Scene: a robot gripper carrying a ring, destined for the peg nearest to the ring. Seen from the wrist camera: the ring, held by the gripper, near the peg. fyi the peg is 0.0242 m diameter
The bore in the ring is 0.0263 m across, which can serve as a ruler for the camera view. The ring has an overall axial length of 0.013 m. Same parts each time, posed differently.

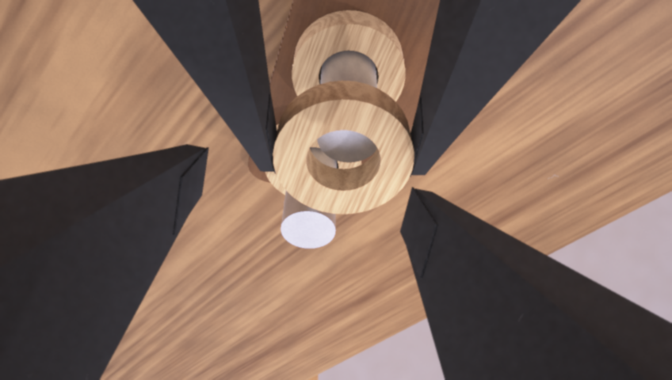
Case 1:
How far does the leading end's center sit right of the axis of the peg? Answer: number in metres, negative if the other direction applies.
-0.0022
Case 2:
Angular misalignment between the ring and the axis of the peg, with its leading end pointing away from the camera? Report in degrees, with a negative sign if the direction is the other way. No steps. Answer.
4

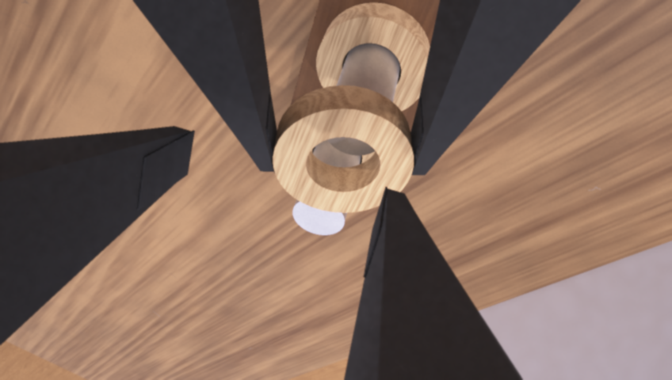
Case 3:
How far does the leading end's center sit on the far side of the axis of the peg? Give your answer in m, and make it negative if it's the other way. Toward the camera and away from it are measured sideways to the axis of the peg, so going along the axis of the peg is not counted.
0.0010
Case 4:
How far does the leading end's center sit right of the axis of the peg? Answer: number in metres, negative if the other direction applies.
-0.0028

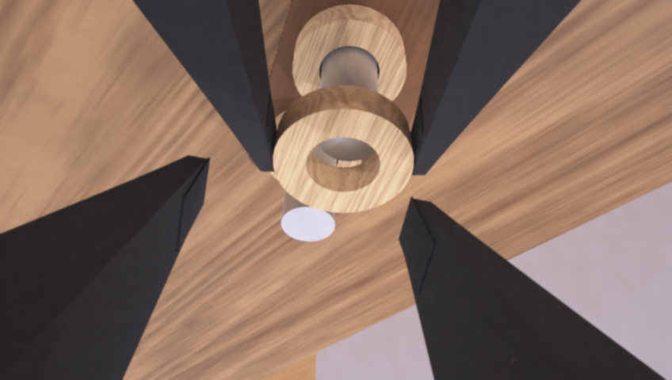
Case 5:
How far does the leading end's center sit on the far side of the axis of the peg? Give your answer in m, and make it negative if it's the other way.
-0.0007
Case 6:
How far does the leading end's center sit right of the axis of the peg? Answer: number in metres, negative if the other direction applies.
-0.0022
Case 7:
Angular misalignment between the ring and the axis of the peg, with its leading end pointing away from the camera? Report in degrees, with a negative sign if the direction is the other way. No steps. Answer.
1

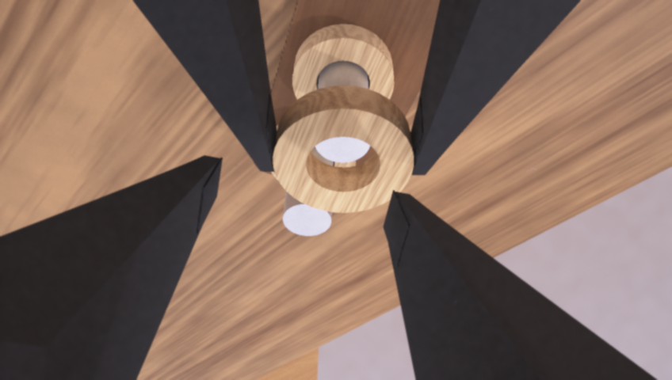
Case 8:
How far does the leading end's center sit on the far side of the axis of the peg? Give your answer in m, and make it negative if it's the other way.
-0.0186
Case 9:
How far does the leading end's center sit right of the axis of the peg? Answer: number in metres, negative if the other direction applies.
0.0004
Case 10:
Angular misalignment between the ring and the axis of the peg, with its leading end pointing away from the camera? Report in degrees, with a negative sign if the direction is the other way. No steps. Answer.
0

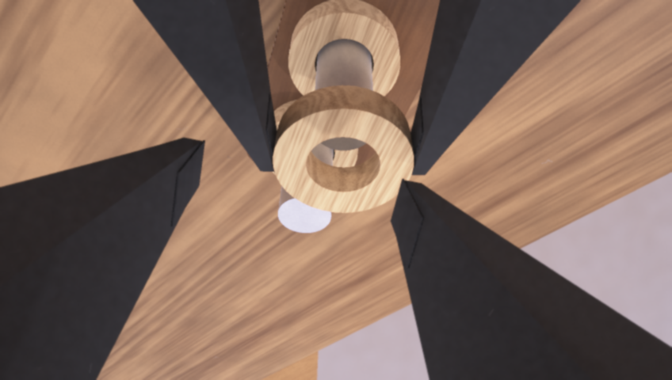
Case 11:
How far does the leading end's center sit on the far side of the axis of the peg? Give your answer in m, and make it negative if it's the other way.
0.0000
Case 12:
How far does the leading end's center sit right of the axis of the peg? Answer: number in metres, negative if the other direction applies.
0.0000
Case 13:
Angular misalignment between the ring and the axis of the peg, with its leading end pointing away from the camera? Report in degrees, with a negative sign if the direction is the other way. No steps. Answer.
0

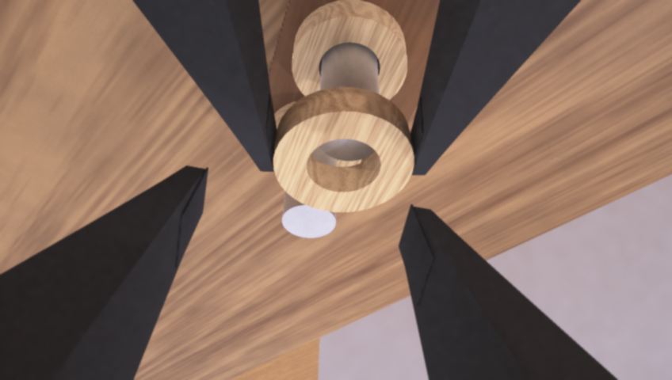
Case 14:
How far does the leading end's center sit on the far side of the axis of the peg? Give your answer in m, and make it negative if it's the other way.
0.0000
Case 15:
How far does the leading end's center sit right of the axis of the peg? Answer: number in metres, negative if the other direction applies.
-0.0024
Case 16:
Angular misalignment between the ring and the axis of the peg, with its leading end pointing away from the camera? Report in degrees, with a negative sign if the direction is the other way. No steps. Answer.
2

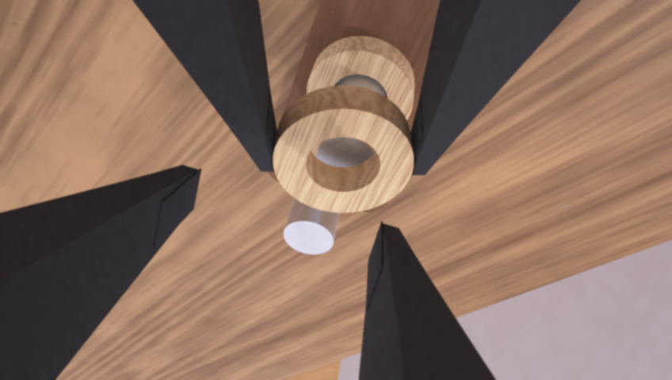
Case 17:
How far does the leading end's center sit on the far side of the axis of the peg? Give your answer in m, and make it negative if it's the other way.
-0.0149

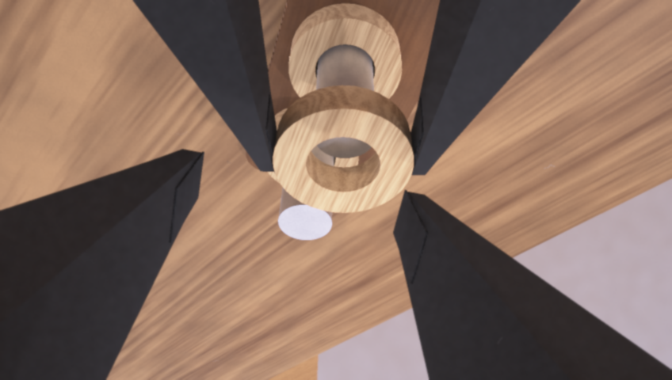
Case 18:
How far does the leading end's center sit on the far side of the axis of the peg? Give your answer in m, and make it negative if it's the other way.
-0.0004
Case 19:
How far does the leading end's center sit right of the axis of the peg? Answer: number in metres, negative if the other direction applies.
-0.0005
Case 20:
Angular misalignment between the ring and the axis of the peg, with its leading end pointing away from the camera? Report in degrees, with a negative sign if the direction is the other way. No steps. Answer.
0
